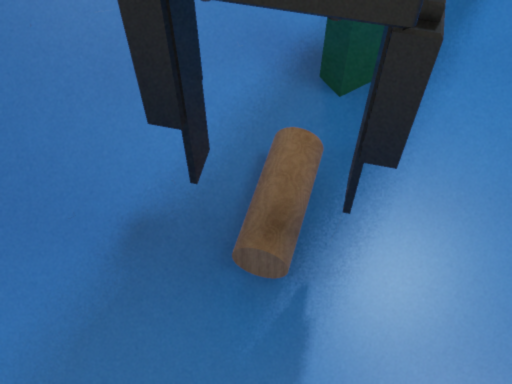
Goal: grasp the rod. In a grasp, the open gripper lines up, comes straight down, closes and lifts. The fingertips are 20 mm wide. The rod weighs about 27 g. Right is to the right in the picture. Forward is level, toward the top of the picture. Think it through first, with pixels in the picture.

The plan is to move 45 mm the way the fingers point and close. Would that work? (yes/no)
Open fingertips: (211, 221) and (332, 245)
Their height above the table: 9 mm
Way in: clear.
The fingers overlap it by 18 mm from their tips.
Width at the pads: 28 mm
Once gripped, the pads press on it head-on.
Weight: about 27 g
Center of mass: (280, 199), 18 mm horizontally from the middle of where it's gripped
The pads can hold that.
Answer: yes
